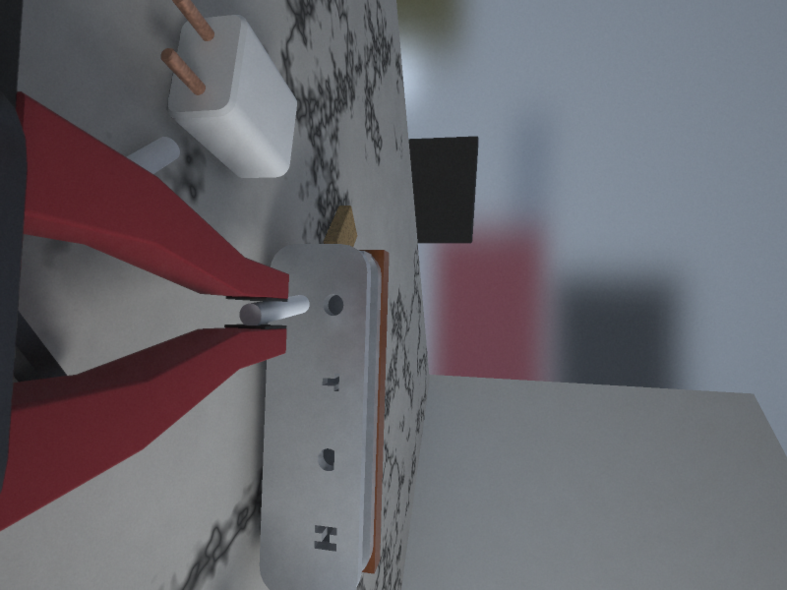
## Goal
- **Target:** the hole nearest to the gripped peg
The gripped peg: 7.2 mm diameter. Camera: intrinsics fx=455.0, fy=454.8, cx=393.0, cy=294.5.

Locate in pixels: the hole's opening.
(333, 304)
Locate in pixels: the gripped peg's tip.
(300, 304)
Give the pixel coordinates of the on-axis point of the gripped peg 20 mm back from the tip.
(279, 308)
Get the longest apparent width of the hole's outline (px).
22
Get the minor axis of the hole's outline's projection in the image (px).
20
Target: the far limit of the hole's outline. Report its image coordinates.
(323, 304)
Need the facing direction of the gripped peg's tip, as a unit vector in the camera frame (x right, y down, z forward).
[0.17, -0.06, 0.98]
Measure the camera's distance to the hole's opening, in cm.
19.3 cm
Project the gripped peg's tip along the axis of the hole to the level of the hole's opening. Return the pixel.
(315, 304)
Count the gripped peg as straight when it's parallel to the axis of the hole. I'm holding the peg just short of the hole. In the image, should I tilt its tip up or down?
Down
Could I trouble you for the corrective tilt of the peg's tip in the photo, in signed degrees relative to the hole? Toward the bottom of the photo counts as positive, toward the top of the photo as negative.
+5°
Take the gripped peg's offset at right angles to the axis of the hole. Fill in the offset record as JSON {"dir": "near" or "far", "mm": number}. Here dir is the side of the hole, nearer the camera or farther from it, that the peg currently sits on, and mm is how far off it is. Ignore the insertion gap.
{"dir": "far", "mm": 7.9}
